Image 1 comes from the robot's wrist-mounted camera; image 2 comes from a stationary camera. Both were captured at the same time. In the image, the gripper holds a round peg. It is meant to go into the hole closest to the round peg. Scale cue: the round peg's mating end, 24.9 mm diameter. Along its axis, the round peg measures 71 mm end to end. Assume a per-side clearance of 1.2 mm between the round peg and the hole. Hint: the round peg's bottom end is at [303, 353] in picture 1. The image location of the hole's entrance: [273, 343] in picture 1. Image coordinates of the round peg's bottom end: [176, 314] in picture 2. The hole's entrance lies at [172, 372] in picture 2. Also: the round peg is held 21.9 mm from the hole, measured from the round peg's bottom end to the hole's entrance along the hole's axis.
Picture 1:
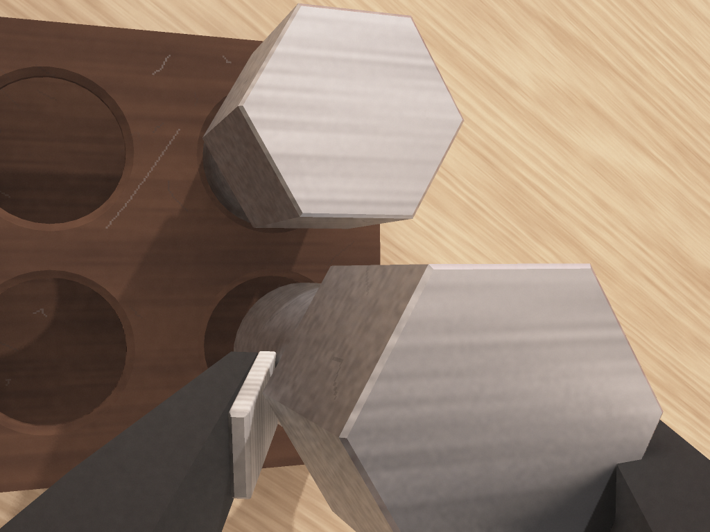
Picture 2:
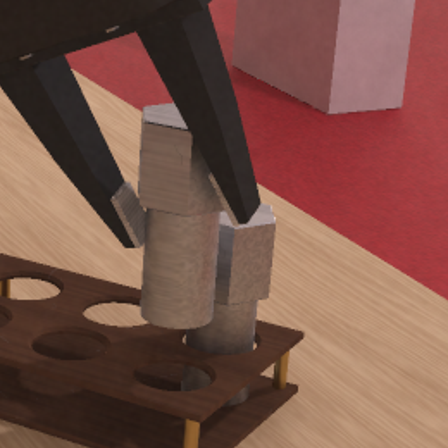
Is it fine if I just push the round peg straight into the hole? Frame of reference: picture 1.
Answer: Yes. It's lined up and straight, so slide it straight in.
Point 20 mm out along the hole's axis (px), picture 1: [302, 352]
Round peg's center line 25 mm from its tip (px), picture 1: [351, 369]
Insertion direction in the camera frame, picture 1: [-0.35, 0.01, 0.94]
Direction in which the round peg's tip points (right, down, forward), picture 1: [-0.34, 0.01, 0.94]
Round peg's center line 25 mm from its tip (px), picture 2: [180, 246]
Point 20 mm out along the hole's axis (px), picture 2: [176, 319]
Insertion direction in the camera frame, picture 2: [-0.03, 0.93, 0.37]
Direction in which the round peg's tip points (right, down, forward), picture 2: [-0.02, 0.93, 0.37]
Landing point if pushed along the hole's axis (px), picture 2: [172, 372]
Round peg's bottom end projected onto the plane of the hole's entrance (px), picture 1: [271, 343]
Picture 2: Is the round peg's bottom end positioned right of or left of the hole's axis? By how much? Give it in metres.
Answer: 0.0003 m left
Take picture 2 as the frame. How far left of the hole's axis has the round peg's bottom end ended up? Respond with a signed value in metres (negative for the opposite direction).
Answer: 0.0003
